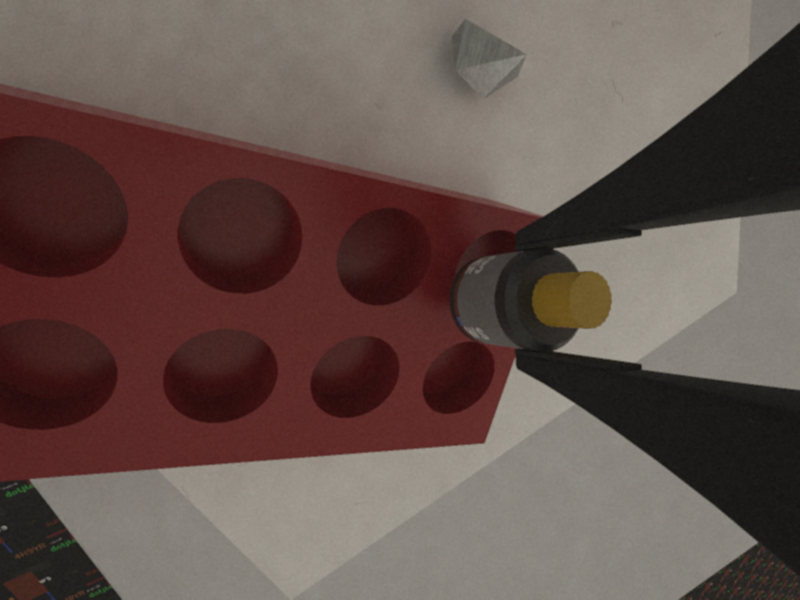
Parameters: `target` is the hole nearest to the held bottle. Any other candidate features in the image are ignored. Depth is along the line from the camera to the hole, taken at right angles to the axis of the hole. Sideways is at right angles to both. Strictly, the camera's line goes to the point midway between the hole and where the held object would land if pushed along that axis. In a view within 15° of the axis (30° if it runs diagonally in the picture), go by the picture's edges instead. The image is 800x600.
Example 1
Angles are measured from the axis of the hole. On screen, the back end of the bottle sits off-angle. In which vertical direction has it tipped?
Up
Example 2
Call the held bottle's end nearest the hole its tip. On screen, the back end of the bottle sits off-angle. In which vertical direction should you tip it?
Down
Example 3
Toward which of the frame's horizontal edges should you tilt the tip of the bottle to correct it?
Toward the top edge
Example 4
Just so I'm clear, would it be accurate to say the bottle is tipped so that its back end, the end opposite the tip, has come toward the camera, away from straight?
Yes
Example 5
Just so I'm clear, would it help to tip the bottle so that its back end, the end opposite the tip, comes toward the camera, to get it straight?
No
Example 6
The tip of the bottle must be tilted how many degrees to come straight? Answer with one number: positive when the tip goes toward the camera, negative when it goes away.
+10°
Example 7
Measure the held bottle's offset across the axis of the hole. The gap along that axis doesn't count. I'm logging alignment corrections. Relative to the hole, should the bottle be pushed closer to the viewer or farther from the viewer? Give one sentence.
It should be pushed farther from the viewer.
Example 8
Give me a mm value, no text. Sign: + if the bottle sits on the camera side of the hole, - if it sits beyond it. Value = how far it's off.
4.5
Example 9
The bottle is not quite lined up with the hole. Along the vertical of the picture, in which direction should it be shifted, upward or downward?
Upward
